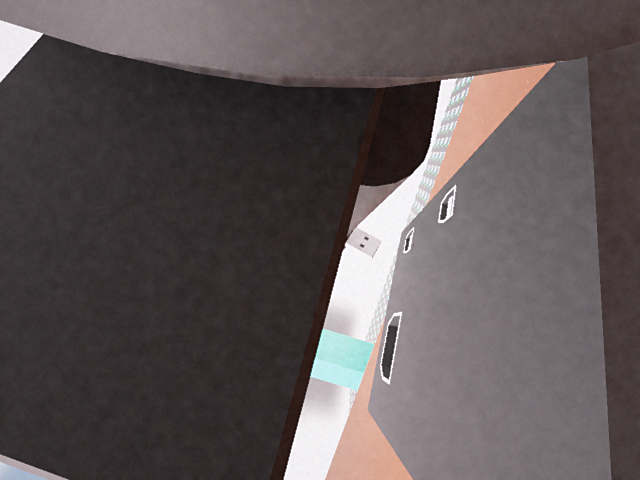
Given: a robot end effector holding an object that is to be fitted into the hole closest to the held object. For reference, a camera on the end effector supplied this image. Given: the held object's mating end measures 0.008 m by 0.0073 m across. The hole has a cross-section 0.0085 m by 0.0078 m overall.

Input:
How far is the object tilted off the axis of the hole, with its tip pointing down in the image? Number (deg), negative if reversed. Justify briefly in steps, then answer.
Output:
Tip at (375, 252)
10 mm back along its center line: (354, 240)
If it were straight, that would be at (351, 245)
The difference has a component of 5.8 px up in the image
At about 2.46 px/mm, that's 5.8 / 2.46 = 2.4 mm
Its back end leans asin(2.4 / 10) = 14° that way, so its tip points down in the image
Answer: 14
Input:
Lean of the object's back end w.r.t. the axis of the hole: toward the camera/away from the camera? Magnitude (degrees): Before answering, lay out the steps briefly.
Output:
If it were straight, the object would be seen about 82° from end-on
It's seen about 92° from end-on
Its back end leans 92 - 82 = 10° away from the camera, so its tip points toward the camera
Answer: Away, 10 deg
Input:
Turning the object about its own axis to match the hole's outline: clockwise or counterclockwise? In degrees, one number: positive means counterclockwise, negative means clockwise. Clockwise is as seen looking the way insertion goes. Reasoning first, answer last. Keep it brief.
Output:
Across its tip, its midline runs from (371, 260) to (380, 244)
Matched to the hole, that would run from (371, 260) to (380, 244)
So it's rolled about 0°
Answer: 0
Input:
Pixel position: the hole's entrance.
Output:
(408, 241)
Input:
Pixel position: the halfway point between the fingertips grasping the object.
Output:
(318, 223)
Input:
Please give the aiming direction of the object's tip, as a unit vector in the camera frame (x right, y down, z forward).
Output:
[0.84, 0.48, -0.24]
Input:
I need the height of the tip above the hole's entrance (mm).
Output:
11.9 mm
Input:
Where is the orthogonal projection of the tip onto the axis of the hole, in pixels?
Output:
(379, 234)
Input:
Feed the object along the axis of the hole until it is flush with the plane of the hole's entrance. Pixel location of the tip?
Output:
(405, 259)
